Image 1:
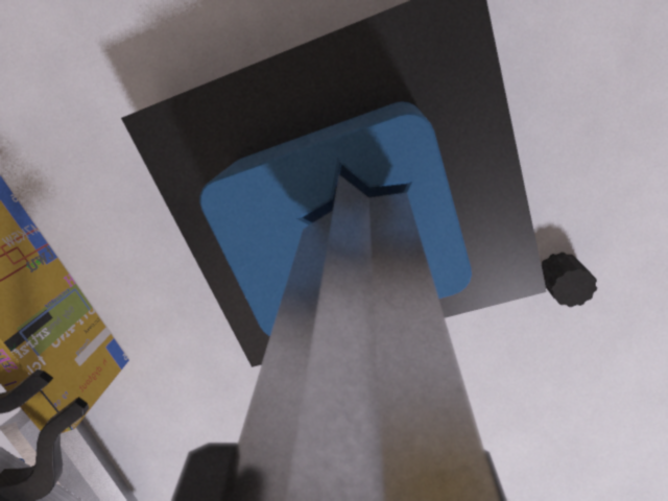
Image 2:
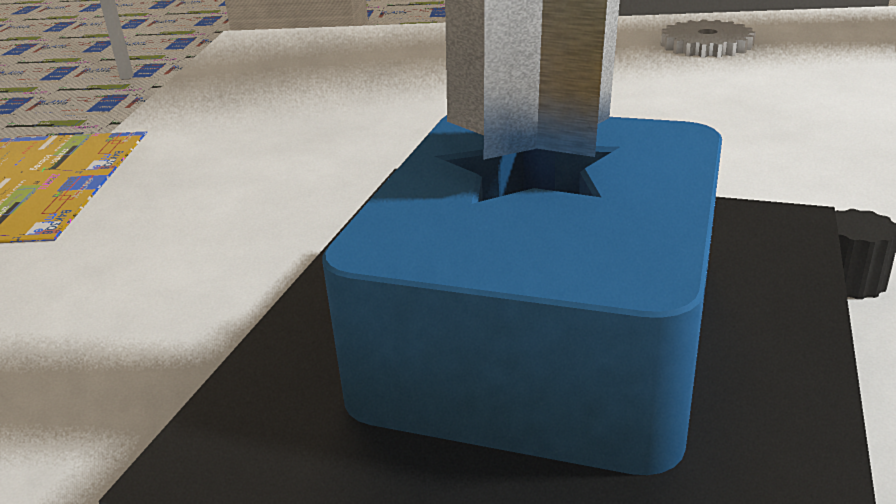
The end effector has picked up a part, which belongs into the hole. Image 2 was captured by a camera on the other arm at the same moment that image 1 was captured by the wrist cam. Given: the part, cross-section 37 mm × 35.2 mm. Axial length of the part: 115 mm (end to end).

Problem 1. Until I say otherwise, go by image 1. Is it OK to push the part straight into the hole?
Yes. It's lined up and straight, so guide it straight in.
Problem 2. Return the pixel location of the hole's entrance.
(359, 218)
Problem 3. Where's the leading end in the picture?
(359, 226)
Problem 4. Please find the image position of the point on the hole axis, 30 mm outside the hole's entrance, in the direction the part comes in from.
(356, 252)
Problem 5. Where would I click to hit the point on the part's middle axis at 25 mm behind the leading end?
(359, 260)
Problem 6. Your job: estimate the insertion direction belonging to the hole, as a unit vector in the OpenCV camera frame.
[0.07, -0.40, 0.91]
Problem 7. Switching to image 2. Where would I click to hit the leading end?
(531, 129)
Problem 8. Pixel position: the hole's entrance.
(529, 163)
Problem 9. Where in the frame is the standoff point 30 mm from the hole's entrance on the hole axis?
(528, 31)
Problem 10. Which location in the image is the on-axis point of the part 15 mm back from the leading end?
(533, 63)
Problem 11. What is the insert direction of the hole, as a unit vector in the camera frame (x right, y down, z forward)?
[0.06, 0.86, 0.50]
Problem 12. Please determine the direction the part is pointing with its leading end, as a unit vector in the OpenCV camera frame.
[0.02, 0.87, 0.50]
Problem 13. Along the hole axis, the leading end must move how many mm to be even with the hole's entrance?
8.2 mm
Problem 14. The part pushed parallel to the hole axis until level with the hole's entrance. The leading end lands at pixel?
(531, 163)
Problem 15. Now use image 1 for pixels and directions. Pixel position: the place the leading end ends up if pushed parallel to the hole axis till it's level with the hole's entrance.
(360, 218)
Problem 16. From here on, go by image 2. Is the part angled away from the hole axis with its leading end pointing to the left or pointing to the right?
left
